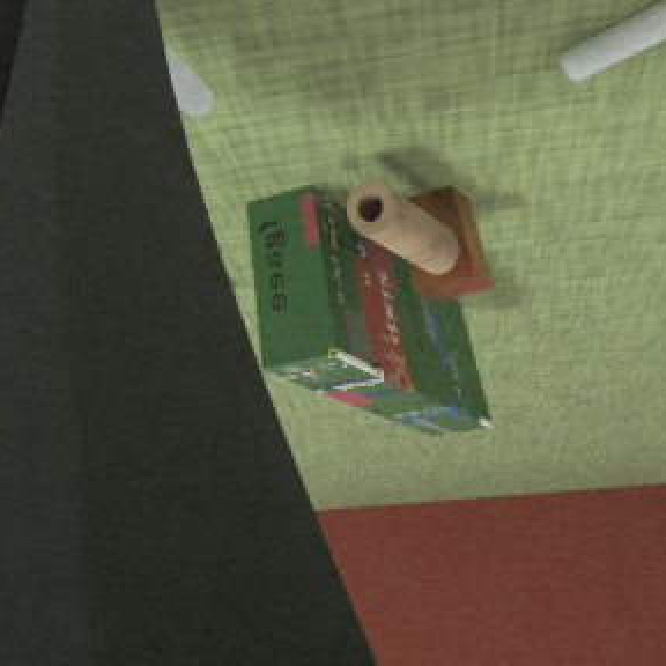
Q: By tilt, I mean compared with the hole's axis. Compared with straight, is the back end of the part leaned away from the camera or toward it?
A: Toward the camera
